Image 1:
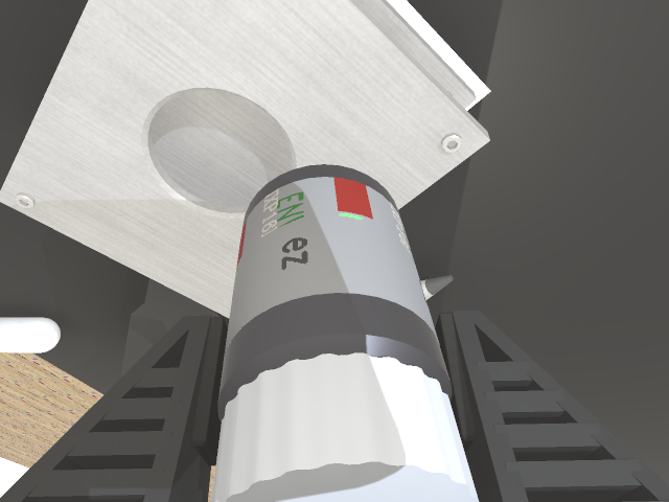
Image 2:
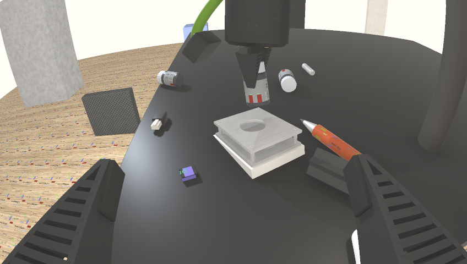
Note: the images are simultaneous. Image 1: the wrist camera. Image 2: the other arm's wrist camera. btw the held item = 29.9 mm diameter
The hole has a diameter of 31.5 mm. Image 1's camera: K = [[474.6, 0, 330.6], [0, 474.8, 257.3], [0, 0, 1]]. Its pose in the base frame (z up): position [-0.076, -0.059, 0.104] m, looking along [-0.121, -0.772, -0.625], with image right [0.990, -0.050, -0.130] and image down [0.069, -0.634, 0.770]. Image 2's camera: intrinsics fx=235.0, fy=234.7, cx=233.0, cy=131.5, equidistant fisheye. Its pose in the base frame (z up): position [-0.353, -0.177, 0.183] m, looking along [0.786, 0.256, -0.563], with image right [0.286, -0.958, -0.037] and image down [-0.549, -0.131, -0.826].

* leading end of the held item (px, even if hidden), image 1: (321, 228)

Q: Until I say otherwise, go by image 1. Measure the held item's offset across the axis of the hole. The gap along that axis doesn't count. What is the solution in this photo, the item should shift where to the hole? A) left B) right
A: A
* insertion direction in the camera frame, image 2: [0.10, 0.88, 0.47]
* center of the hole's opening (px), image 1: (219, 161)
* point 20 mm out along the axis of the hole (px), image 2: (251, 110)
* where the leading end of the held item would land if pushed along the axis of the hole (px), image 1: (327, 172)

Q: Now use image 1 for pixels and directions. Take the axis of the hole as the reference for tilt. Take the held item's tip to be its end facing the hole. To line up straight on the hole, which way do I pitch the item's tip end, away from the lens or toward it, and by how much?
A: Toward the lens, 8°

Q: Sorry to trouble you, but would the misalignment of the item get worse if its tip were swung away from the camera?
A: Yes
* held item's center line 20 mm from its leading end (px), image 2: (256, 89)

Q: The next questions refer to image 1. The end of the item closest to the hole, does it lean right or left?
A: It leans left.

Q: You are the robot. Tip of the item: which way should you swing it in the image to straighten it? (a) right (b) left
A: a
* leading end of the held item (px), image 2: (258, 104)
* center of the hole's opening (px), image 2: (252, 125)
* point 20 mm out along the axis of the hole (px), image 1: (197, 221)
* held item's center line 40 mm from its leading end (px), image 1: (336, 412)
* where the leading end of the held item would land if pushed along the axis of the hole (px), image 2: (259, 117)

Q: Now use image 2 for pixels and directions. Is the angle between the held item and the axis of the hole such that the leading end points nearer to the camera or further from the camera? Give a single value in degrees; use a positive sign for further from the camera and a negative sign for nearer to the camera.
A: -8

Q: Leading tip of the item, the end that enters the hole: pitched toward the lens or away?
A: Toward the lens
